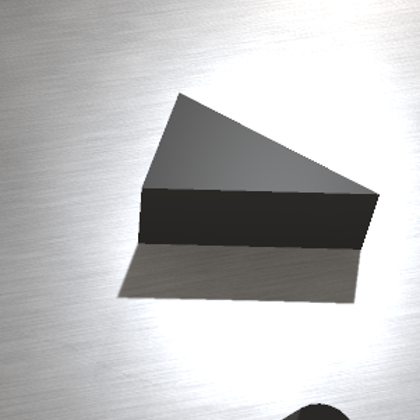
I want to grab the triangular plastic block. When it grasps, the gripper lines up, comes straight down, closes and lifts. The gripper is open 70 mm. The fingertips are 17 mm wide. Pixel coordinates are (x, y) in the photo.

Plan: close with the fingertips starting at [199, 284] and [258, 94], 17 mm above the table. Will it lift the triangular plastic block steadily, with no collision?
Yes
